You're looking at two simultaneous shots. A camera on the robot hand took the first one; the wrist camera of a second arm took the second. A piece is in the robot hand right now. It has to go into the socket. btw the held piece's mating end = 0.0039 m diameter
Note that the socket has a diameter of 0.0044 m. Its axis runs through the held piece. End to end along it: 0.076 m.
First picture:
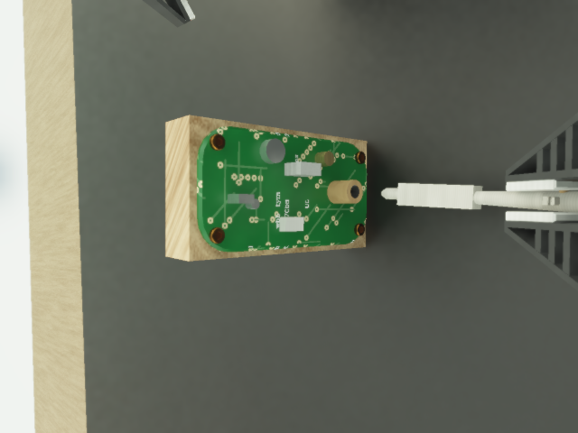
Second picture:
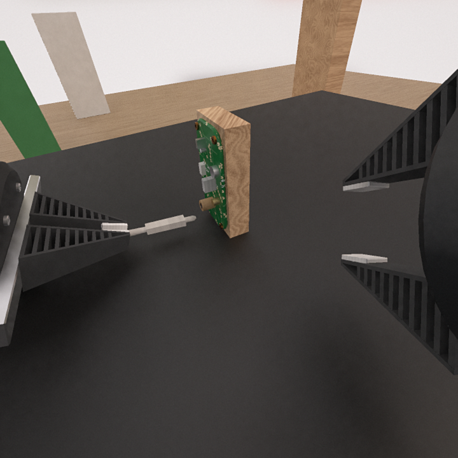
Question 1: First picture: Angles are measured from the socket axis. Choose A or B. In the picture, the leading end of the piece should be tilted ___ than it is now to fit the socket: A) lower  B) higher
A
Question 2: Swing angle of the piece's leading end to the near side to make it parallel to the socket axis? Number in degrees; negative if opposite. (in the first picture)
3
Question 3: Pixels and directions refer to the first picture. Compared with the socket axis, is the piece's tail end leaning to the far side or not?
No
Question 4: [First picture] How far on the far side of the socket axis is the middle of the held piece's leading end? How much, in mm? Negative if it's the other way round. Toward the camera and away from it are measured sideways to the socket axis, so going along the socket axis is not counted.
9.1
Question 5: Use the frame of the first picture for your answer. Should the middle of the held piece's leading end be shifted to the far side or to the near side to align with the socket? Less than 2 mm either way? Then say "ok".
Near side
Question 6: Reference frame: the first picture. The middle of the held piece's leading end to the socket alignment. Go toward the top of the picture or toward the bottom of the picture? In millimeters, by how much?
0.8 mm up
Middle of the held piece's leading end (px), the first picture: (383, 193)
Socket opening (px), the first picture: (354, 191)
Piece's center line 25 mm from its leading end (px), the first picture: (444, 196)
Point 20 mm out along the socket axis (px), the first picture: (402, 190)
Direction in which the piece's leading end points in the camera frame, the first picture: [-0.59, -0.08, 0.80]
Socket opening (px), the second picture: (201, 205)
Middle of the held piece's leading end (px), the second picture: (195, 217)
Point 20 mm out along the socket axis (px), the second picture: (174, 214)
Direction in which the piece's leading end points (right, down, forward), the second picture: [0.92, -0.25, 0.30]
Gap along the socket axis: 5.3 mm
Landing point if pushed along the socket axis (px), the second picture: (202, 215)
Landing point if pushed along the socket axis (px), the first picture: (371, 193)
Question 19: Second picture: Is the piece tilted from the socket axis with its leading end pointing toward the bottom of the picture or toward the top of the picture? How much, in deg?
4 degrees down
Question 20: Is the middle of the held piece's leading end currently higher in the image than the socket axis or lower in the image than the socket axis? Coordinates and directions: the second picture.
Lower
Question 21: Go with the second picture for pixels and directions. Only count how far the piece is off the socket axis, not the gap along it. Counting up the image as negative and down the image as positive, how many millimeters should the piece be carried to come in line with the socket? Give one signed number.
-7.0 mm
